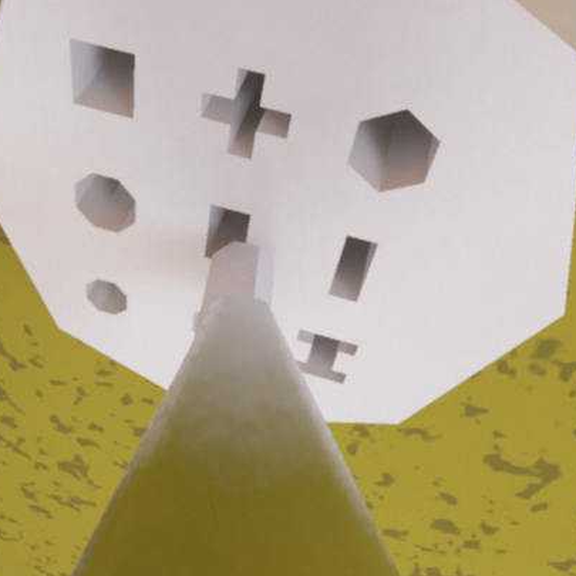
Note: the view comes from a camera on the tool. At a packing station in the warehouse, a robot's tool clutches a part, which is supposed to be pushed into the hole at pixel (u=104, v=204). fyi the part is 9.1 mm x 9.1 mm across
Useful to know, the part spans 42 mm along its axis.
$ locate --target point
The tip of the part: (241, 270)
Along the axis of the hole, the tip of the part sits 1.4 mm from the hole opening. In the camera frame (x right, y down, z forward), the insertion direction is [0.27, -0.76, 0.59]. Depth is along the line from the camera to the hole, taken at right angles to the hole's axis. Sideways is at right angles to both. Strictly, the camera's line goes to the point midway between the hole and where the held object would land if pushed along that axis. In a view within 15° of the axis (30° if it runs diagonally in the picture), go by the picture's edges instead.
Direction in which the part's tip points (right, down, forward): [0.11, -0.63, 0.77]
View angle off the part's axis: 27°

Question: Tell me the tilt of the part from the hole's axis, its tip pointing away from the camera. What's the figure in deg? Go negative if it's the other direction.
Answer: 16

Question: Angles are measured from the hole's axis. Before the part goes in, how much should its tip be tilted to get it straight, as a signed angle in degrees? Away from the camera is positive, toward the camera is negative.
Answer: -16°
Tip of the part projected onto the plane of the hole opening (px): (243, 264)
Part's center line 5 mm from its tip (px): (238, 287)

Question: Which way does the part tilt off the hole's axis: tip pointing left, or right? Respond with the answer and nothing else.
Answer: Left
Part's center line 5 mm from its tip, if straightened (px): (232, 293)
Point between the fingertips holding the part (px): (225, 383)
